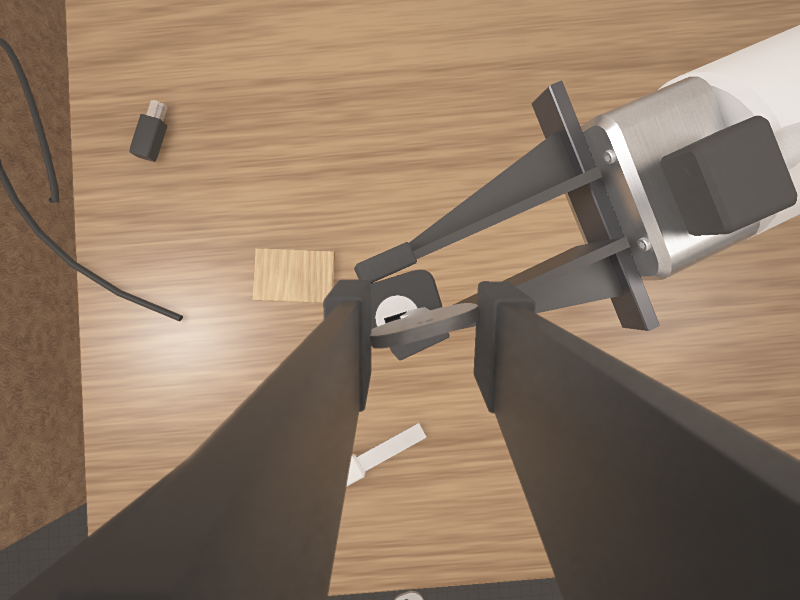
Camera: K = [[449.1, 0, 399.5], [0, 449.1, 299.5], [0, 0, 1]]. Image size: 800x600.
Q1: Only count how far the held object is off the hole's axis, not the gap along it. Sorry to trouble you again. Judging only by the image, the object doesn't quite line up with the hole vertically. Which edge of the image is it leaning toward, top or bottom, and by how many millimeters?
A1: Top, 1.8 mm
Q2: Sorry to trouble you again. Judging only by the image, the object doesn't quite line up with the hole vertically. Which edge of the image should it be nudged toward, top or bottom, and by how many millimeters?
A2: Bottom, 1.8 mm
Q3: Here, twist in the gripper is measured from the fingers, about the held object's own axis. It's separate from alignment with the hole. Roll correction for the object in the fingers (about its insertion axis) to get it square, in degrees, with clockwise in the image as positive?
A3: 16°
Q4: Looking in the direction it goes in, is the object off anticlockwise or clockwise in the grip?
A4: anticlockwise
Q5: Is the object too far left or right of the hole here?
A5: right
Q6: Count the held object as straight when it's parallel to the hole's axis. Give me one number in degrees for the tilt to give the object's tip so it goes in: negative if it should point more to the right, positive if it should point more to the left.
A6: -2°
